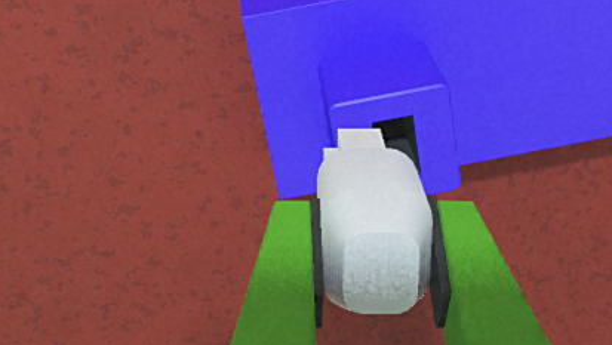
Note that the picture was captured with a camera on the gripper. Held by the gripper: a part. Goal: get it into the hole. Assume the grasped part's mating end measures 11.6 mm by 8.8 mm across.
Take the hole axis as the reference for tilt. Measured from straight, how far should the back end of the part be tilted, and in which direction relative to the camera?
9.1°, away from the camera
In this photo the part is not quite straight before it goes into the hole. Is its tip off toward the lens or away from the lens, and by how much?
Away from the lens, 9.1°
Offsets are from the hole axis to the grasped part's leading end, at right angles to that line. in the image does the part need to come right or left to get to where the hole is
right
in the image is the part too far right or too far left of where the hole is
too far left
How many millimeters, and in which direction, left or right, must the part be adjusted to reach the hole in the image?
6.8 mm, right
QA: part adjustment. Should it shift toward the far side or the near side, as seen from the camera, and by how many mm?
Far side, 6.3 mm
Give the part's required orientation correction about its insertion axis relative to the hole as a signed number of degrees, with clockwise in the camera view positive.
-10.3°
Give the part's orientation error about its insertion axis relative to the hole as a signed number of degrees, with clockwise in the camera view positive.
10.3°
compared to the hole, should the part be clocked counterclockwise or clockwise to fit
counterclockwise
